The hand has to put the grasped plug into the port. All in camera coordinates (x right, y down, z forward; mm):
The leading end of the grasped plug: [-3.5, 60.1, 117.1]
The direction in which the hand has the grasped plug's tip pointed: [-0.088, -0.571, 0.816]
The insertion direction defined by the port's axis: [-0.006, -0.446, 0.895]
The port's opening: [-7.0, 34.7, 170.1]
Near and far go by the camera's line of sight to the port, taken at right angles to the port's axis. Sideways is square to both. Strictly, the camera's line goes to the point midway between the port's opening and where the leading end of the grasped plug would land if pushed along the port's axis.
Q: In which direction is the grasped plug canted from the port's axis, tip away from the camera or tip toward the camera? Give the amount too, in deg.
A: 8 deg toward
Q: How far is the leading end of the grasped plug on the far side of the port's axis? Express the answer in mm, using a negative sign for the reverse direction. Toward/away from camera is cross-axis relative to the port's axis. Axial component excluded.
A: -1.1
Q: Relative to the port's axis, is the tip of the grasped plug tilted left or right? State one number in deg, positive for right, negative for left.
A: -5
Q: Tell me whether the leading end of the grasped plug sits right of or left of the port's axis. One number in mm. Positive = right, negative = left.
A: 3.1
